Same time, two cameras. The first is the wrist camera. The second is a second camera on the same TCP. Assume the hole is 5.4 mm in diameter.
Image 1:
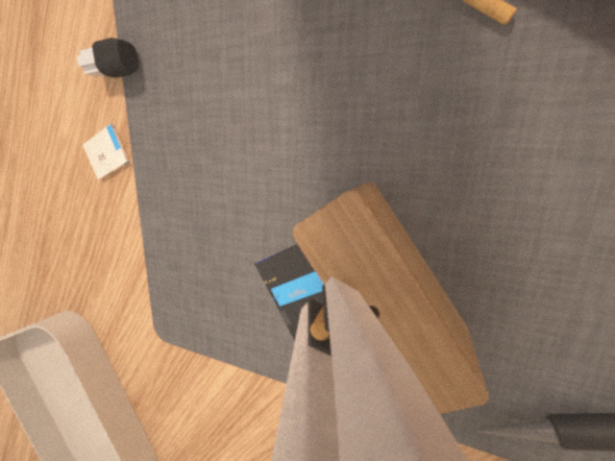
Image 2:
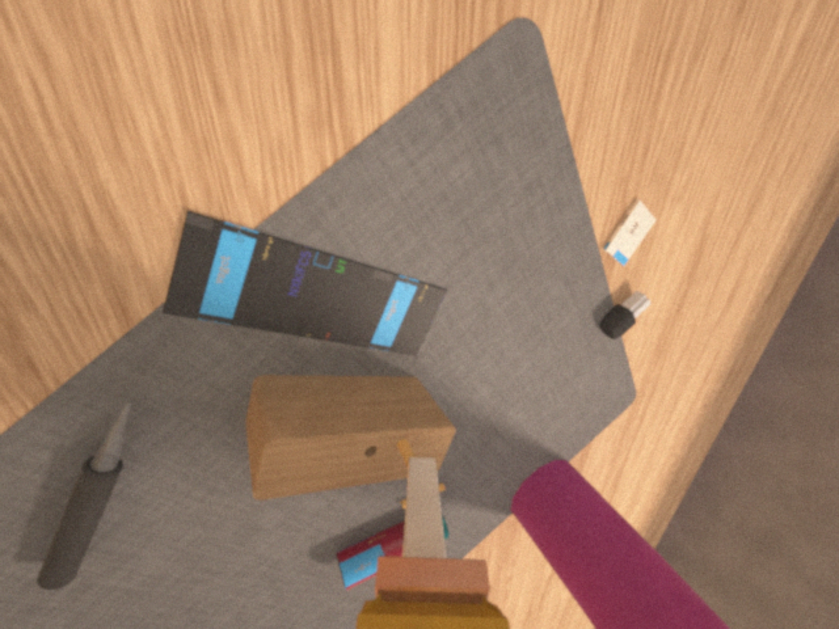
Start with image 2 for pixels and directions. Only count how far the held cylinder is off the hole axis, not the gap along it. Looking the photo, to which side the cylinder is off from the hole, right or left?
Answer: Right
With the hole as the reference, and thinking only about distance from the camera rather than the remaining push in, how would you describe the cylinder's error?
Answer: Further from the camera than the target
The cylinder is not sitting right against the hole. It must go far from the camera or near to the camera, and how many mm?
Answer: Near to the camera, by 4 mm.
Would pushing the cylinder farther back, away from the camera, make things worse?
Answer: Yes
